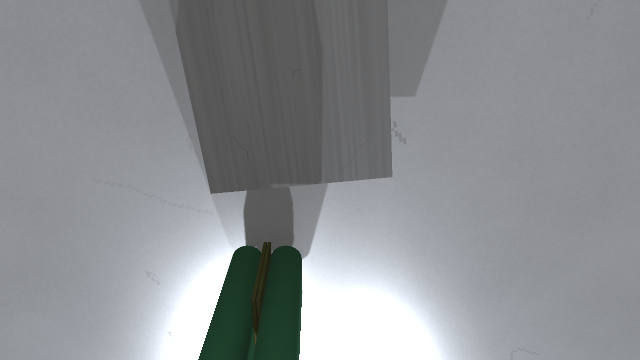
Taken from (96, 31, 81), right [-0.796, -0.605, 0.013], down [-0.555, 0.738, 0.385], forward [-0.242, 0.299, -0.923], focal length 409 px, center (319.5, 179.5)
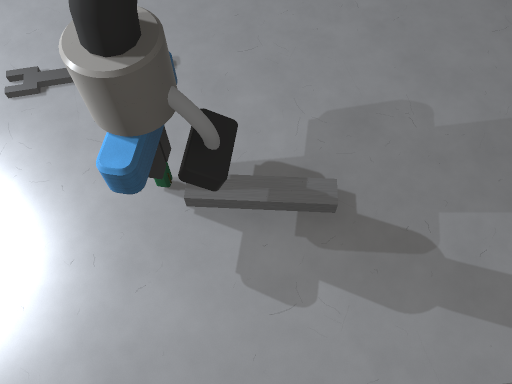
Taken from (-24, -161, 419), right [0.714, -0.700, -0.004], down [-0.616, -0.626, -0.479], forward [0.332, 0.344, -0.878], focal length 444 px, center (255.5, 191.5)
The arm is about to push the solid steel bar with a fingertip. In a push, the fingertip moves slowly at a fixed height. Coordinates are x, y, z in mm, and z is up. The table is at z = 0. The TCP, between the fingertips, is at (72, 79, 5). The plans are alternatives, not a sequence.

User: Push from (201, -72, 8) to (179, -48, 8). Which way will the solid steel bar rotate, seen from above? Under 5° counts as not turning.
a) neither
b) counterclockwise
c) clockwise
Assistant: a

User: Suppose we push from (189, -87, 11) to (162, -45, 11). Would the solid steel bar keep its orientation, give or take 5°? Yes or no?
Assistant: Yes

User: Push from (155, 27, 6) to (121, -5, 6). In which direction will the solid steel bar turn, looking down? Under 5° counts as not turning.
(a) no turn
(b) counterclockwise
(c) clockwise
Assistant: b

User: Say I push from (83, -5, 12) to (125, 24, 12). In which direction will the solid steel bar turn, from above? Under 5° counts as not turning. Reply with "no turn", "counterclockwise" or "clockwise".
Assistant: clockwise

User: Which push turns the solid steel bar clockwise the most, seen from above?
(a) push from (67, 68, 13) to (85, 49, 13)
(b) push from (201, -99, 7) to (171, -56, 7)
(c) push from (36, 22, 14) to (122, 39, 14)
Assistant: (c)

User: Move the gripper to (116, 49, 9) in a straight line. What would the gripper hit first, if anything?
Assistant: The solid steel bar

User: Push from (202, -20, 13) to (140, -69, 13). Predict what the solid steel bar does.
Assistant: It slides, and turns clockwise by about 35° (seen from above).

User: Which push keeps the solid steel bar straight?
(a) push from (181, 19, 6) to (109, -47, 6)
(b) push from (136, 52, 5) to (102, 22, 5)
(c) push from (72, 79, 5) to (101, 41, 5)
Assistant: (c)

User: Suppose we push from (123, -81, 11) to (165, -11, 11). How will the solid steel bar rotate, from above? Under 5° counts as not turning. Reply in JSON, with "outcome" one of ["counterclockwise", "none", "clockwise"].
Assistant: {"outcome": "counterclockwise"}

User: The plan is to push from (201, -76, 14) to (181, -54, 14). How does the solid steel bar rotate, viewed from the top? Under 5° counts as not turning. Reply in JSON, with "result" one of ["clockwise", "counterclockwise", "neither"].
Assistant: {"result": "neither"}

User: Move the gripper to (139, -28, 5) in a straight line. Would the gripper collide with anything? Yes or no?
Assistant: Yes
